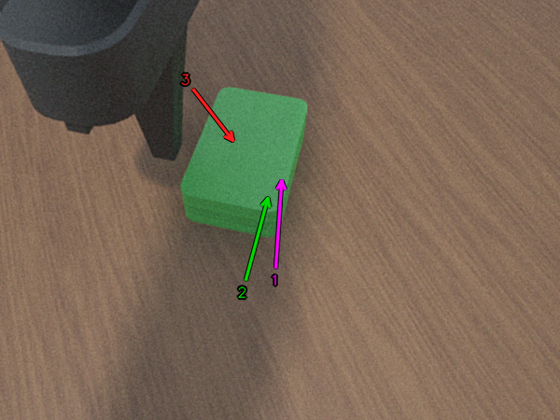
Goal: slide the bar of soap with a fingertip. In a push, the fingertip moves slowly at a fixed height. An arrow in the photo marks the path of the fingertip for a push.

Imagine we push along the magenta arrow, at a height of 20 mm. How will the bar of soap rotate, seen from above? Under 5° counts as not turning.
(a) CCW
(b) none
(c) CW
a
